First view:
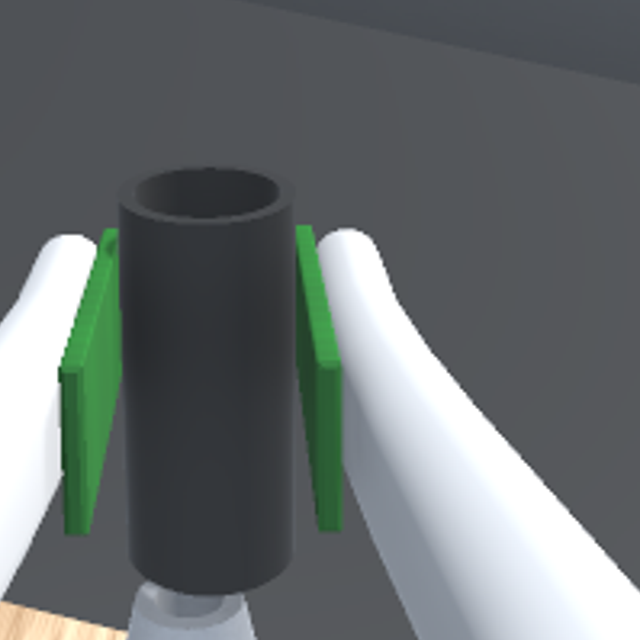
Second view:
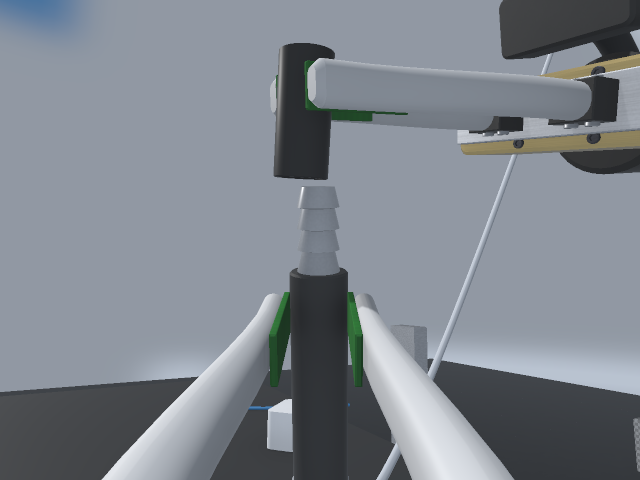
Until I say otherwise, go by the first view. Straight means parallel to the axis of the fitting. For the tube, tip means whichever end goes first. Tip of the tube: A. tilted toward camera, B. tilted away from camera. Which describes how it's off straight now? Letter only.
B
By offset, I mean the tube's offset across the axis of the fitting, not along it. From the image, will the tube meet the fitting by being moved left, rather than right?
Yes
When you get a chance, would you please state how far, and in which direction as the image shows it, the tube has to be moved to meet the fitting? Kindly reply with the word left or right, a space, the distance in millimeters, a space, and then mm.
left 2.2 mm
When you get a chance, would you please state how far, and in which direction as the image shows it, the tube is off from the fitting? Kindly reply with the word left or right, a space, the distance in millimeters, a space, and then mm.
right 2.2 mm
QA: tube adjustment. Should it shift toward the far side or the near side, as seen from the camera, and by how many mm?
Near side, 4.7 mm
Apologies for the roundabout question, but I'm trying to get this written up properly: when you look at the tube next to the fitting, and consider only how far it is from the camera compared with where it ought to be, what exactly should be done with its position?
Move it closer to the camera
